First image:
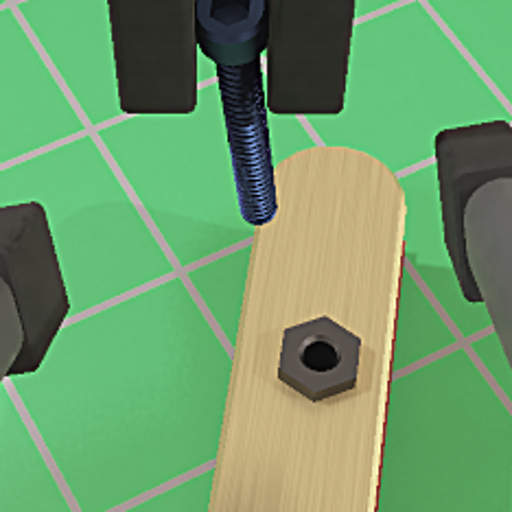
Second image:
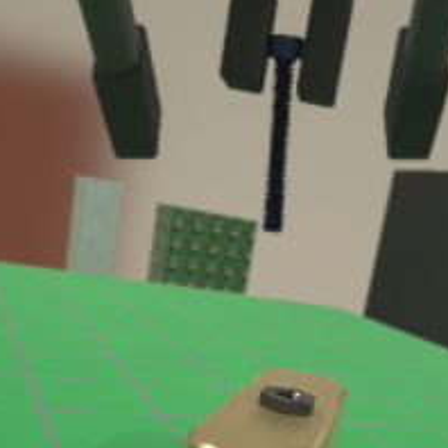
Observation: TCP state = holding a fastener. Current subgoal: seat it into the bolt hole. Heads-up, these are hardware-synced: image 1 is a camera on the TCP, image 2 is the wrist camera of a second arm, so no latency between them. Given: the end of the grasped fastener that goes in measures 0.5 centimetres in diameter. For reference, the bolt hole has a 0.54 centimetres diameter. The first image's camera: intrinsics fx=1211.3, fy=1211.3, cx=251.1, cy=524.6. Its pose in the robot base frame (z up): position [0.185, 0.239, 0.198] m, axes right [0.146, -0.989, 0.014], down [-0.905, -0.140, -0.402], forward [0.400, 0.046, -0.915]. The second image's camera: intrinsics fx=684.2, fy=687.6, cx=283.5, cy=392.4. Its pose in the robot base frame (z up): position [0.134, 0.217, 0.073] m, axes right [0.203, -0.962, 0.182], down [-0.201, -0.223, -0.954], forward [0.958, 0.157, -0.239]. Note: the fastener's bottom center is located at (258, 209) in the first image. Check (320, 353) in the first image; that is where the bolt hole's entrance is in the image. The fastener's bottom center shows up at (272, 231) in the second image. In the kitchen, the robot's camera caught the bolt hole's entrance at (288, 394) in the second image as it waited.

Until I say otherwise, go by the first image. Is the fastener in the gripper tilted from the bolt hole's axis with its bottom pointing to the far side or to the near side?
Far side
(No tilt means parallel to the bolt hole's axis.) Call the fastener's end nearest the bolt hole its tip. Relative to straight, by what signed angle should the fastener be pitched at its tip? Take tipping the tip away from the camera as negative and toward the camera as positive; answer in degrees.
+8°
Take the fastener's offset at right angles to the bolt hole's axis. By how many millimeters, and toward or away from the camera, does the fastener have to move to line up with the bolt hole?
1 mm away from the camera.
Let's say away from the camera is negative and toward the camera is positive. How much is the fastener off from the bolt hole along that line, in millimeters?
+1 mm
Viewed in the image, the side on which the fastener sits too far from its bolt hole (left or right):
Left
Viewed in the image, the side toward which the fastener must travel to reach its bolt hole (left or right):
Right
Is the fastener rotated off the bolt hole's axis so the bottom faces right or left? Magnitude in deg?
5° right
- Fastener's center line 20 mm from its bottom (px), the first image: (245, 117)
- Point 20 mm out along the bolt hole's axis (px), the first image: (329, 278)
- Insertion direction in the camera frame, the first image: [-0.01, 0.40, 0.92]
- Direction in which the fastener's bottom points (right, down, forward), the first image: [0.08, 0.28, 0.96]
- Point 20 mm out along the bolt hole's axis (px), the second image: (305, 309)
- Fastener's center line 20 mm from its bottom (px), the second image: (279, 134)
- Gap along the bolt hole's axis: 36 mm
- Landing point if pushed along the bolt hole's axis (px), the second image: (245, 386)
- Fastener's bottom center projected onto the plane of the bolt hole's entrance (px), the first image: (254, 355)
